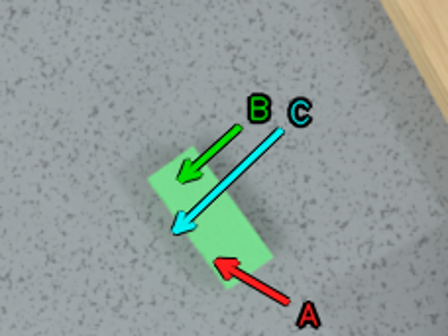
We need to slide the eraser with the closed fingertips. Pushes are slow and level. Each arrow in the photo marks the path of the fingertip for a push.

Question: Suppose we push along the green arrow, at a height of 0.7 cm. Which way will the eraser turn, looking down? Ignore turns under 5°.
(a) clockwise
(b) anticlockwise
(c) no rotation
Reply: b
